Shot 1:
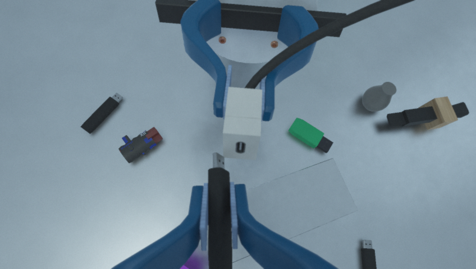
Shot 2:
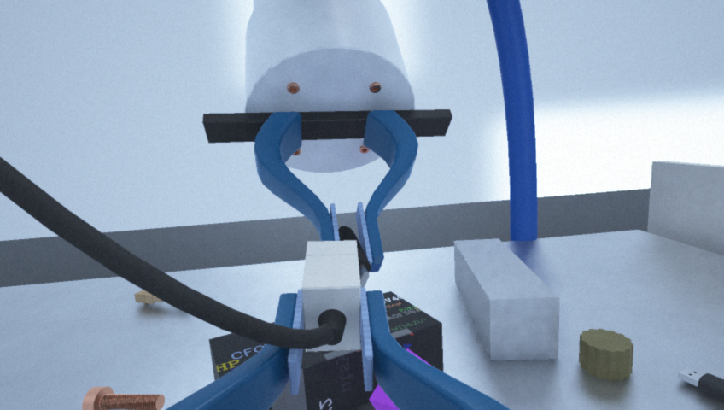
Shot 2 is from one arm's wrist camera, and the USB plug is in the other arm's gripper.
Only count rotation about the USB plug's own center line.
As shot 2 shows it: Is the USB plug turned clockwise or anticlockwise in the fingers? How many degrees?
clockwise, 25 degrees
